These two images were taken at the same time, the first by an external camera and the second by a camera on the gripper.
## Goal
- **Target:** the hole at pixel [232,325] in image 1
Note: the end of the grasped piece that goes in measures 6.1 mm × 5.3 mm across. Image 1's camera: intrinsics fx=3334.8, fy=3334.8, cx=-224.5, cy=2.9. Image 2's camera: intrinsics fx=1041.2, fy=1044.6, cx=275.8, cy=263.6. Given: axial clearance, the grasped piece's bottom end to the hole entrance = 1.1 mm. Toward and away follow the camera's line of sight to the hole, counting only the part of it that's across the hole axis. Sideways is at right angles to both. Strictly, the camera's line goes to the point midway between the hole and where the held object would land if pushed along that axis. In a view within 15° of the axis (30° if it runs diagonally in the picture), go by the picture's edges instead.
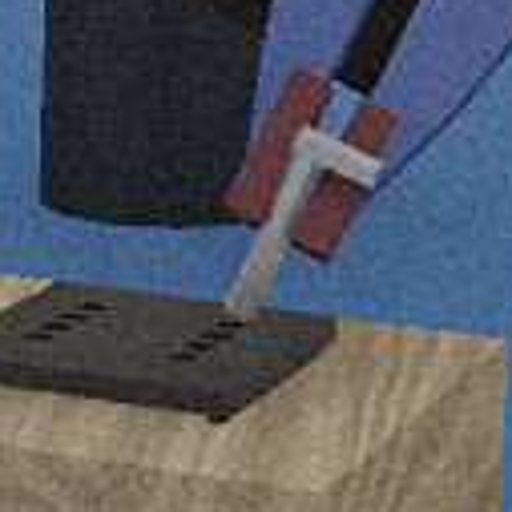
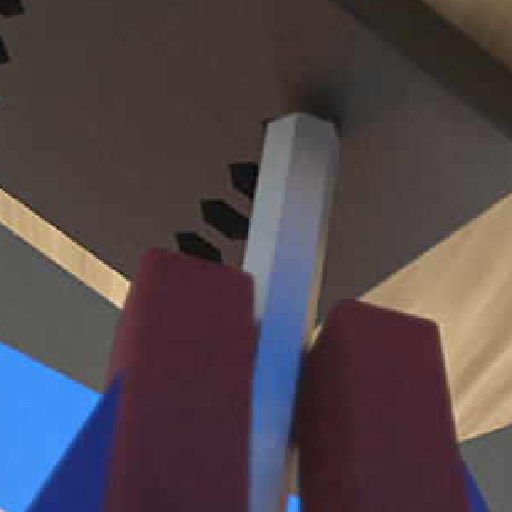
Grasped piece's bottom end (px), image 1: (239, 315)
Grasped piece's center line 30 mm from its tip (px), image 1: (299, 176)
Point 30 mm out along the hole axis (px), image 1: (237, 169)
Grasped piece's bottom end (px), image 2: (305, 130)
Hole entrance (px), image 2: (293, 143)
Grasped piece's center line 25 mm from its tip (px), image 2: (256, 435)
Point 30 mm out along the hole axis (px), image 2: (93, 438)
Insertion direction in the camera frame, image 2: [0.47, -0.74, 0.48]
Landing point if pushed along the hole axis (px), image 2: (311, 121)
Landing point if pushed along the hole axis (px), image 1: (238, 320)
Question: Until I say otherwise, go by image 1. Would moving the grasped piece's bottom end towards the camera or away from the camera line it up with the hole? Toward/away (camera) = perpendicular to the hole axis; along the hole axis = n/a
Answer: Towards
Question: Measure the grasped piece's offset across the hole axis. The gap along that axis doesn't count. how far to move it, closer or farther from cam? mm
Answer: closer, 3.9 mm
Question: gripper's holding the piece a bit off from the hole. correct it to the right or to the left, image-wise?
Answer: to the left
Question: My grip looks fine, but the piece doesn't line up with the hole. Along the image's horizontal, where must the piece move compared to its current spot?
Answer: To the left of it.
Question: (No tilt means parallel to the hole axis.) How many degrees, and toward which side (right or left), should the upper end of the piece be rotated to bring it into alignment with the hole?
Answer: 20° to the left
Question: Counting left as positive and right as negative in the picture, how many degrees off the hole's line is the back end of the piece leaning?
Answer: -20°
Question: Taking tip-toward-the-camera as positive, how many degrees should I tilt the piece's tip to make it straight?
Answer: 7 degrees
